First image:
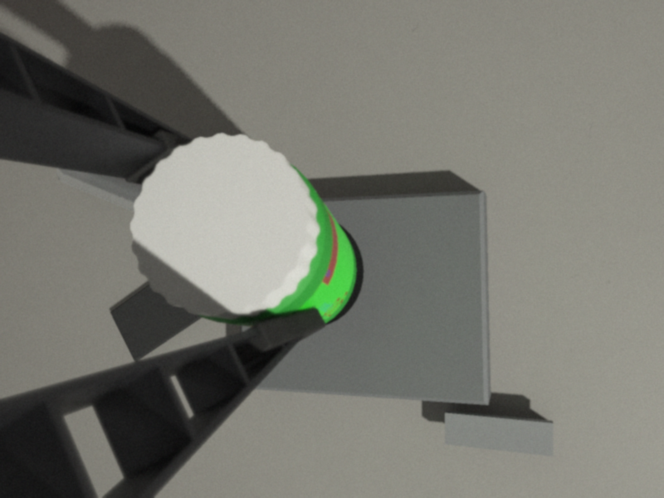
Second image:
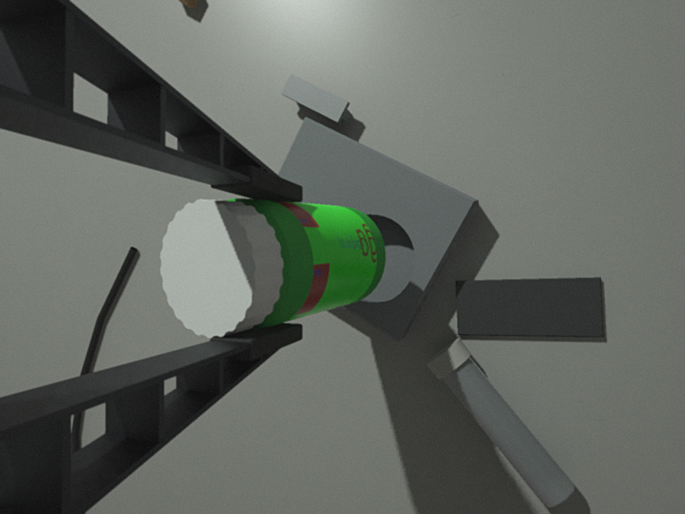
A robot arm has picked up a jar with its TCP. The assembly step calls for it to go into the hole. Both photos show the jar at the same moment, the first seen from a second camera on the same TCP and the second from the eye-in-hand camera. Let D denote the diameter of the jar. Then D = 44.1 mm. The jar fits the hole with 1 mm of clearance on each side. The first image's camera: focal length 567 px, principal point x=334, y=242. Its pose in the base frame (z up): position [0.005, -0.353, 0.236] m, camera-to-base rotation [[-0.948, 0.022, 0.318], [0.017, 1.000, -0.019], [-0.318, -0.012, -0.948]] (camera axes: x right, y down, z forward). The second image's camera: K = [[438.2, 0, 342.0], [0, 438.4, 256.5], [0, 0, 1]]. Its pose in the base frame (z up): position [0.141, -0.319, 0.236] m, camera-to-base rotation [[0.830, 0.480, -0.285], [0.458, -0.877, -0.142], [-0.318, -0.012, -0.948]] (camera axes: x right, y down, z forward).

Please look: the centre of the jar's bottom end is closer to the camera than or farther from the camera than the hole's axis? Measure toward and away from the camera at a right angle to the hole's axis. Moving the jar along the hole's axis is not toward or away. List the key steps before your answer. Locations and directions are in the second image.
The second image: leading end at x=344, y=255, hole at x=370, y=259
The first image: leading end at x=296, y=270, hole at x=309, y=270
Let g be the gap along the axis, d the offset away from the second image's camera, and s the offset downward in the second image
s ≈ -1.5 mm
In the second image it looks 11.8 mm out along the axis: 0.26 g + 0.97 d + 0.01 s = 11.8
In the first image it looks 4.7 mm out along the axis: 0.36 g - 0.87 d + 0.34 s = 4.7
Solving: g = 26.6 mm, d = 5.0 mm
Answer: Farther

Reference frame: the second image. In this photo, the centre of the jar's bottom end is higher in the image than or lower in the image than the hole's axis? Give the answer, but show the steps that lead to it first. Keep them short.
Leading end at x=344, y=255, hole at x=370, y=259
Gap along the axis ≈ 26.6 mm
Pushed straight in, it lands at x=360, y=256
Its miss has a component of 2.9 px up in the image
Scale that way ≈ 1.94 px/mm
Offset = 2.9 / 1.94 = 1.5 mm
Answer: Higher

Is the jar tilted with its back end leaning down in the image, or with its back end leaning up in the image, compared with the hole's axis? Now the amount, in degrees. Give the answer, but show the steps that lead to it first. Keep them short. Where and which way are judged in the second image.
Leading end at x=344, y=255
50 mm back along its center line: x=272, y=262
If it were straight, that would be at x=299, y=252
The difference has a component of 10.6 px down in the image
At about 2.81 px/mm, that's 10.6 / 2.81 = 3.8 mm
Its back end leans asin(3.8 / 50) = 4° that way, so its leading end points up in the image
Answer: Down, 4°

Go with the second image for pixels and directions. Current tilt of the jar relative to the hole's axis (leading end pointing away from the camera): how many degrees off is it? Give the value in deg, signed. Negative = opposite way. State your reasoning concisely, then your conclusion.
If it were straight, the jar would be seen about 18° from end-on
It's seen about 32° from end-on
Its back end leans 32 - 18 = 14° farther from the camera, so its leading end points closer to the camera
Answer: -14
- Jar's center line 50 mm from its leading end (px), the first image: x=257, y=246
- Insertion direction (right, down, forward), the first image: [0.32, 0.01, 0.95]
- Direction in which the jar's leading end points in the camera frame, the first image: [0.15, 0.18, 0.97]
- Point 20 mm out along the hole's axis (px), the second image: x=359, y=258
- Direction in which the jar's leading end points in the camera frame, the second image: [0.53, -0.05, 0.85]
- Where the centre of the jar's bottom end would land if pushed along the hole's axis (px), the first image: x=321, y=268

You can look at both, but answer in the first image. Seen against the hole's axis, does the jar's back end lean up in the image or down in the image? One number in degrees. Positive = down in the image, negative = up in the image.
-9

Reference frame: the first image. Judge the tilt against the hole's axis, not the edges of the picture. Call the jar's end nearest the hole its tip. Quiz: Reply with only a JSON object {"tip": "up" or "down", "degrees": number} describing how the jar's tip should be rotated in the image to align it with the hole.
{"tip": "up", "degrees": 9}
